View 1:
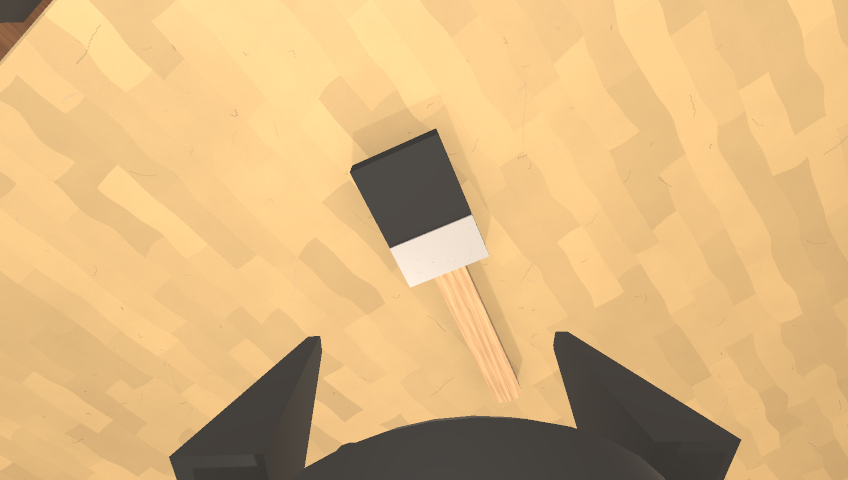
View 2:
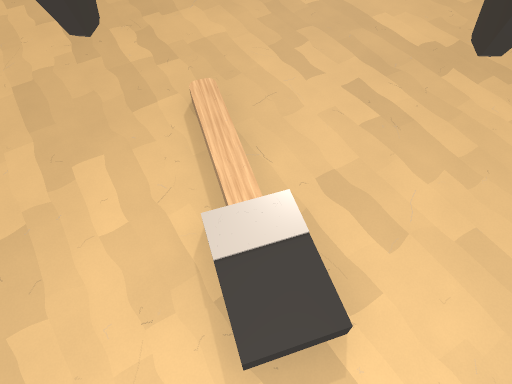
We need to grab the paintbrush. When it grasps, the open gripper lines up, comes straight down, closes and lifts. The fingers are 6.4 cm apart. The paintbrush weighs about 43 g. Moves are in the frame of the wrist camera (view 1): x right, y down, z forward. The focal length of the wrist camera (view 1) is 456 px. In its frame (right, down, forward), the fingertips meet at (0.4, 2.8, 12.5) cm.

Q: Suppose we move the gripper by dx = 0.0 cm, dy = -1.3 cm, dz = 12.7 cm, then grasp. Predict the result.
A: It's held firmly, and lifts cleanly.

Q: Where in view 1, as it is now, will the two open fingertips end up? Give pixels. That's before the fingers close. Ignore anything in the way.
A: (373, 267) and (489, 266)

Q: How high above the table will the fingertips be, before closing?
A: 0.6 cm

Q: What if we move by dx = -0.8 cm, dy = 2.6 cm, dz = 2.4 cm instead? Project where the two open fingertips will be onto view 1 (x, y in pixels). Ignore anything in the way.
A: (314, 405) and (510, 400)

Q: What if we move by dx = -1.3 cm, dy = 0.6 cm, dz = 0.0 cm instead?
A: (273, 365) and (507, 360)

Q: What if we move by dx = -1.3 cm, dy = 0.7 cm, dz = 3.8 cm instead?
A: (309, 339) and (489, 335)
